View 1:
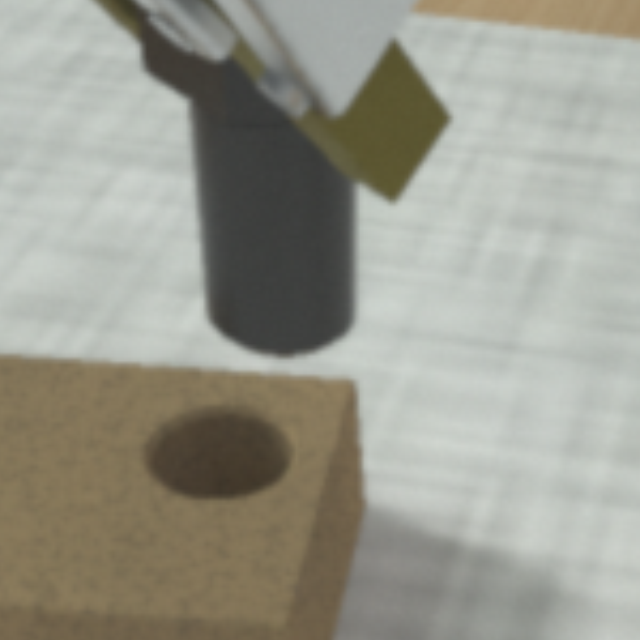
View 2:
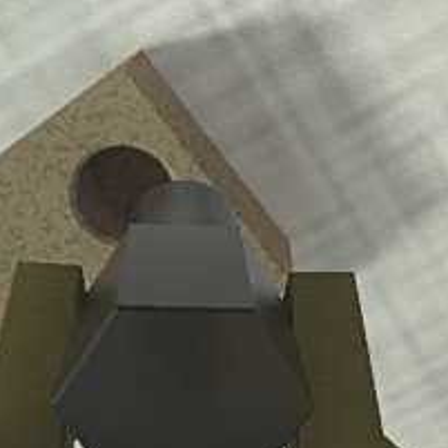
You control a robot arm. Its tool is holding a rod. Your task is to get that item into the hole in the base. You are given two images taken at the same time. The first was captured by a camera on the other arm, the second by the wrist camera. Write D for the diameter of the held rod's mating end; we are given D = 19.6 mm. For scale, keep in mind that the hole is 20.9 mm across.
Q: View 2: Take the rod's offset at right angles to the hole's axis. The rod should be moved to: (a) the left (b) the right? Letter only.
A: a

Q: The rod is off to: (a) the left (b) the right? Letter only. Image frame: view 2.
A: b

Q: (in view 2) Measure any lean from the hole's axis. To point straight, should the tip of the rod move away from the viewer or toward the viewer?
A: toward

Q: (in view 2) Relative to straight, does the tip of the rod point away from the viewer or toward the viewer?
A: away

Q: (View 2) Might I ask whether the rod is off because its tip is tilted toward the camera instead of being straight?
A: No

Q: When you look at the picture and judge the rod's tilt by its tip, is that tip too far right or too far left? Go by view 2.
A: The tip is too far left.

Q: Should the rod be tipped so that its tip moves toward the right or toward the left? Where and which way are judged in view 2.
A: Its tip should move toward the right.

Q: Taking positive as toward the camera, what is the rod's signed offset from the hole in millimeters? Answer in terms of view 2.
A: +7 mm

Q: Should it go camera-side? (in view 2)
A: No.

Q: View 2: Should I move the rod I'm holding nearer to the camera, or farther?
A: I should move it farther.
